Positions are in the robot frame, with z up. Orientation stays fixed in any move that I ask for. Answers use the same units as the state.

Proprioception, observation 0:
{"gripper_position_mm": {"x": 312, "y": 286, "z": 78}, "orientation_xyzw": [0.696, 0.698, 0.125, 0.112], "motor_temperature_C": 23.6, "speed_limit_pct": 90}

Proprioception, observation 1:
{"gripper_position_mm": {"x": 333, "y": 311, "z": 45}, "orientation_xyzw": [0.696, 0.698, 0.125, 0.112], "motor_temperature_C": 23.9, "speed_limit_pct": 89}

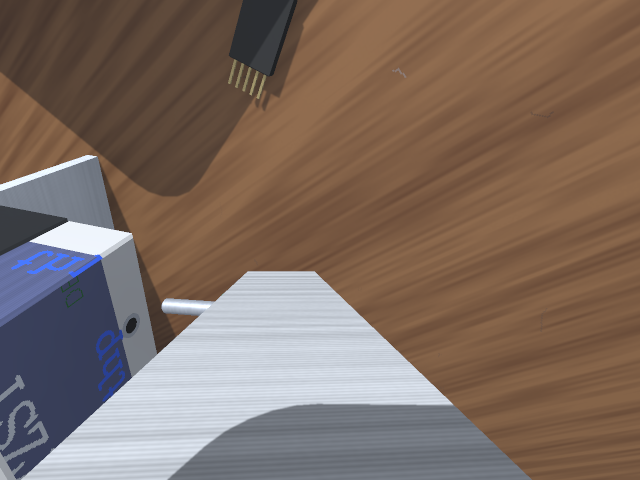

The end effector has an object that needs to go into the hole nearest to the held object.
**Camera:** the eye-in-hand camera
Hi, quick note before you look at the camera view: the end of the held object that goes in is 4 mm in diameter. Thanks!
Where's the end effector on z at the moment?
45
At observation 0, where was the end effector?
{"x": 312, "y": 286, "z": 78}
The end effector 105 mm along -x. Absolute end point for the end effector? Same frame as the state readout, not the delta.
{"x": 228, "y": 311, "z": 45}
